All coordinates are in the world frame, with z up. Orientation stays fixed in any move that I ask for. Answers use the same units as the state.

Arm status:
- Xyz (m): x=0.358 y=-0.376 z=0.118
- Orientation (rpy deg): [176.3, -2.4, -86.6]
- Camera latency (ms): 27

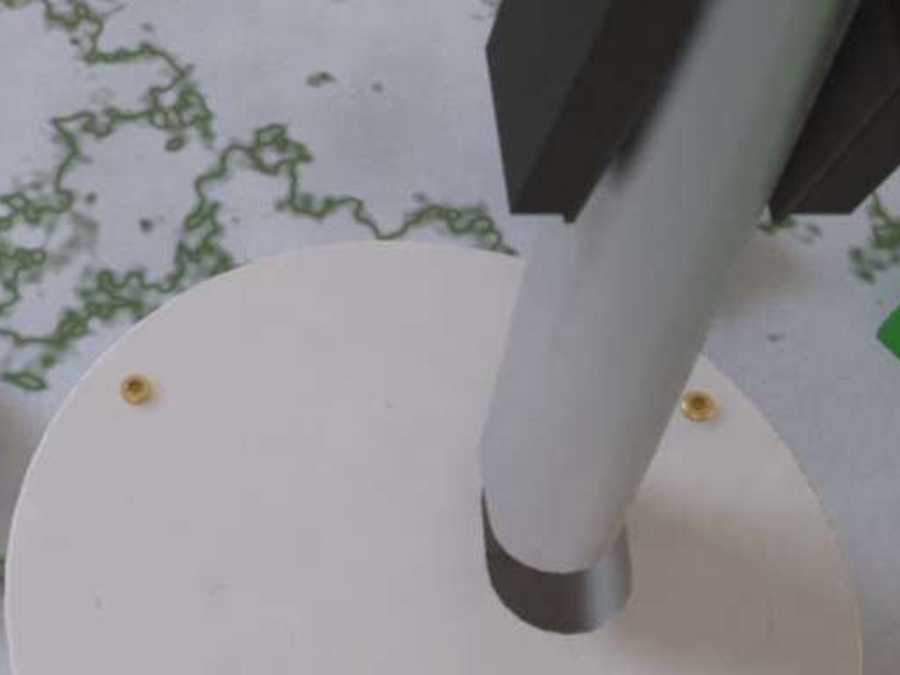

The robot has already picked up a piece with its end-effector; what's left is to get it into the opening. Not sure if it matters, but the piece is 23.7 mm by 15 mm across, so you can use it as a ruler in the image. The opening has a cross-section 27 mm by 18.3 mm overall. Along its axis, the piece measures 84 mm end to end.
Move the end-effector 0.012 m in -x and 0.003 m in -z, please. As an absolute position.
x=0.346 y=-0.376 z=0.115
